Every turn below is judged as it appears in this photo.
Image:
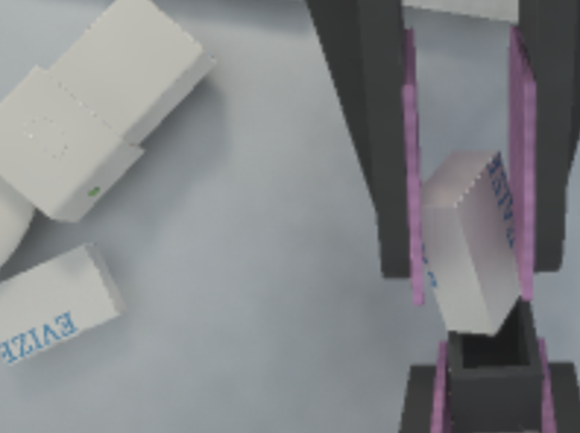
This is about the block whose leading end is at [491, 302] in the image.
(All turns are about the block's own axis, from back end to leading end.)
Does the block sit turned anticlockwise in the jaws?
No
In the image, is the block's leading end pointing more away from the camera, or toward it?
Away
